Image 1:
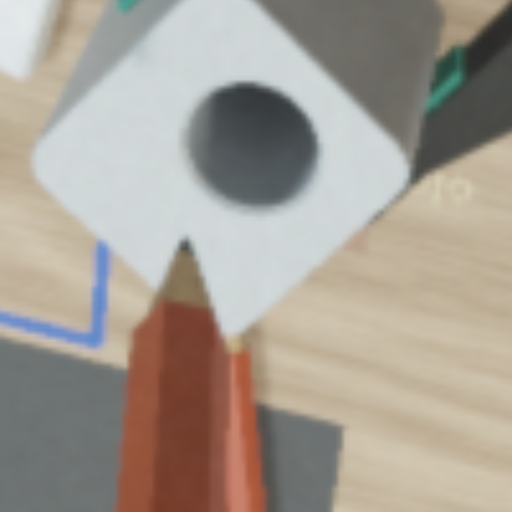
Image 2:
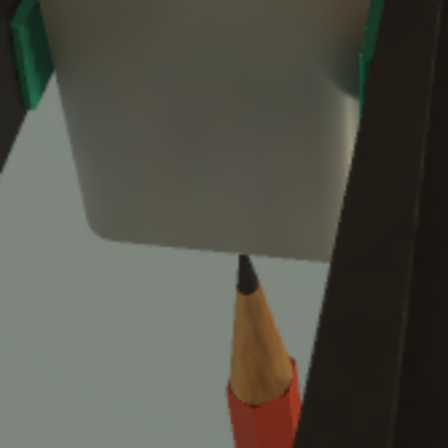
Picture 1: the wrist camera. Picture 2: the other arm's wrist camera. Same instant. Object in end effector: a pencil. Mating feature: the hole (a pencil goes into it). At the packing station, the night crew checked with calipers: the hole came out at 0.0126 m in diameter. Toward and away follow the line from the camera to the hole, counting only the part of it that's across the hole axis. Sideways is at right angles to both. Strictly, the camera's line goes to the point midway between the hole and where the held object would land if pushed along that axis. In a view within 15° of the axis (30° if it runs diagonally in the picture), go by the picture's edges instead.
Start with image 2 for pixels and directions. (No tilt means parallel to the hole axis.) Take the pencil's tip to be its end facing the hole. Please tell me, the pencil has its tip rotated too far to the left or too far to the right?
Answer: Too far to the left.

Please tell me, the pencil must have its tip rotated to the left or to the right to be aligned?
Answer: To the right.

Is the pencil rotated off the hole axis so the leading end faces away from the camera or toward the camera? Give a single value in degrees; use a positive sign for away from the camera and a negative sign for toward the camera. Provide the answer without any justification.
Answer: 9

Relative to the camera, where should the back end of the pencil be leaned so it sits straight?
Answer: Away from the camera

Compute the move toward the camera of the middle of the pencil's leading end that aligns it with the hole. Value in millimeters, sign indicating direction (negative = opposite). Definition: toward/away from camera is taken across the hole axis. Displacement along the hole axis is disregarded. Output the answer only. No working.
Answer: 2

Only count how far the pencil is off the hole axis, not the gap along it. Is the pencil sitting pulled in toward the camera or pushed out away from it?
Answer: Pushed out away from the camera, 2 mm.

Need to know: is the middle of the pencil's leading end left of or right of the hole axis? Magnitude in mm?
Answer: left, 2 mm

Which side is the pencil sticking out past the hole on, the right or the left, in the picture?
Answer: left

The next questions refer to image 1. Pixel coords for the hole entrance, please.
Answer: (252, 148)

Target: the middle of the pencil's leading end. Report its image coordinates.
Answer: (185, 240)

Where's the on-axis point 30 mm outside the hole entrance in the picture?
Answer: (199, 301)

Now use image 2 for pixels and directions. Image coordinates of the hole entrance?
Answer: (251, 152)

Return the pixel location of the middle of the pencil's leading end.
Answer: (243, 253)

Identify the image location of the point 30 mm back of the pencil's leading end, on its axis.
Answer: (269, 431)

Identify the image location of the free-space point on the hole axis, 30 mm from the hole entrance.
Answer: (266, 318)

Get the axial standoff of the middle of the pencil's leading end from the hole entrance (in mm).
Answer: 20 mm

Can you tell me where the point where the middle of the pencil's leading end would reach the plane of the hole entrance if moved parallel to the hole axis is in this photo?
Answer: (231, 136)

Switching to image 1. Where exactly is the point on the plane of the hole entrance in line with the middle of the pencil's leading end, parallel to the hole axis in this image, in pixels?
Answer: (222, 141)
